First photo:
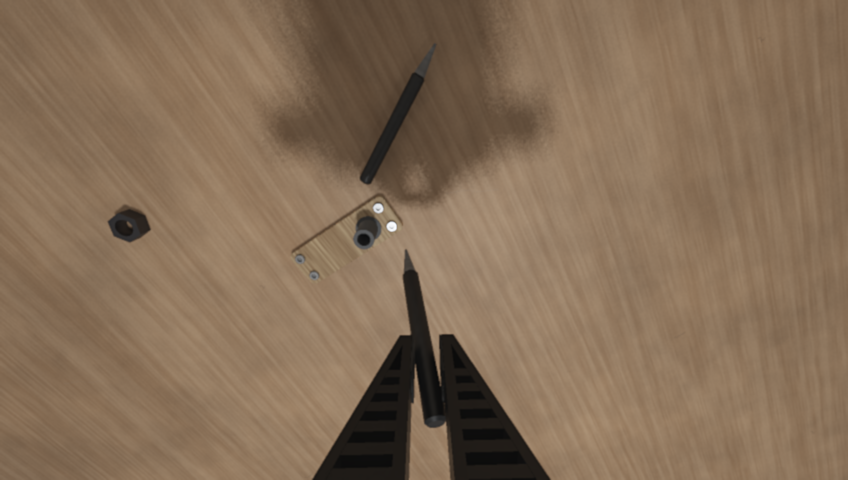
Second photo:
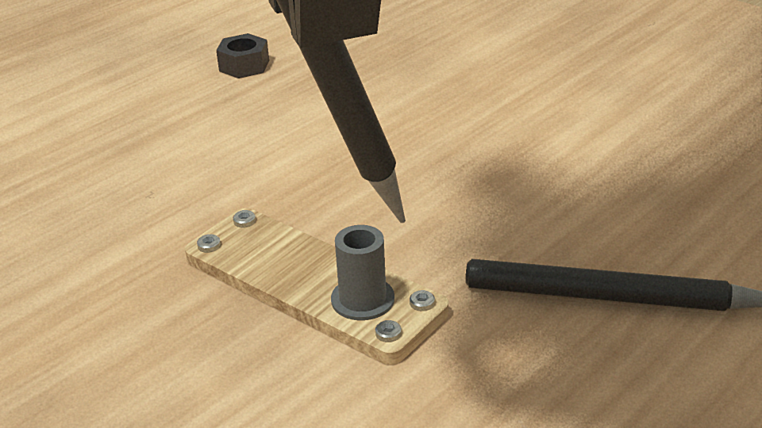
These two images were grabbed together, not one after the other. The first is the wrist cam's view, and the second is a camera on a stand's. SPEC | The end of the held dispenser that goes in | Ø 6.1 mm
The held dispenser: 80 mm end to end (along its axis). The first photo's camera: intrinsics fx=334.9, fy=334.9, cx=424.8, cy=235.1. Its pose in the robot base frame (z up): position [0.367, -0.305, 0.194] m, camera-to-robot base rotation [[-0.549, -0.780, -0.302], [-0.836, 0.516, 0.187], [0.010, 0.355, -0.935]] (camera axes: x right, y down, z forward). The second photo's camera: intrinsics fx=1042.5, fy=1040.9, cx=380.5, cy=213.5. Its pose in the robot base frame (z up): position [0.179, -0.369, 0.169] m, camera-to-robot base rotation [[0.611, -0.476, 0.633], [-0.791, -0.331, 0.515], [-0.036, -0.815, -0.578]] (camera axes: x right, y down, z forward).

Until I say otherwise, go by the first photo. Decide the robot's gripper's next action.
Swing the held dispenser's back end 13.8° to the left and 16.0° toward the viewer, pivoting on its leading end. Shift the held dispenser 0.0223 m to the left and 0.0095 m away from the viewer. Then guide it straight in.
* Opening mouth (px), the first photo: [363, 239]
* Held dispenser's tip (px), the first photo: [405, 250]
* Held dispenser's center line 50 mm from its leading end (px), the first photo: [421, 338]
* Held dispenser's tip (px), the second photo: [402, 220]
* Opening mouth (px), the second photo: [359, 239]
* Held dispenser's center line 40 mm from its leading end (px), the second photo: [340, 84]
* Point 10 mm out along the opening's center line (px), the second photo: [357, 204]
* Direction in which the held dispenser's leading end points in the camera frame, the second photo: [0.29, 0.61, 0.74]
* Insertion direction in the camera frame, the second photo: [0.04, 0.82, 0.58]
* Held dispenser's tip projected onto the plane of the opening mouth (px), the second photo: [404, 298]
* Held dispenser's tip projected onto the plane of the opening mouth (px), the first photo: [407, 235]
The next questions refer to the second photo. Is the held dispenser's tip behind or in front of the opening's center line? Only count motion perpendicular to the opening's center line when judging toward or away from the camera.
In front
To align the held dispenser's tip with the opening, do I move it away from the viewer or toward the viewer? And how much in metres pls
Away, 0.0222 m
